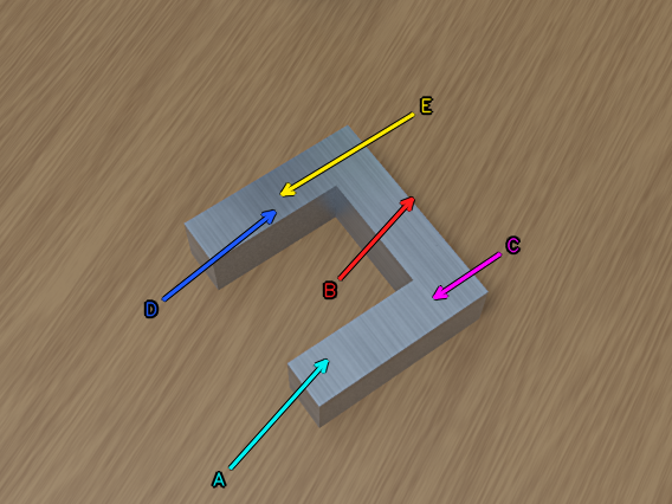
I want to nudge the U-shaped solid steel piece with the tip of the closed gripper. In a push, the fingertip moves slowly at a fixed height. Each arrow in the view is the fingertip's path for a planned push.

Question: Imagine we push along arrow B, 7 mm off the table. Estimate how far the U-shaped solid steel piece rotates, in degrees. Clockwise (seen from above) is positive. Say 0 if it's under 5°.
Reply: 0
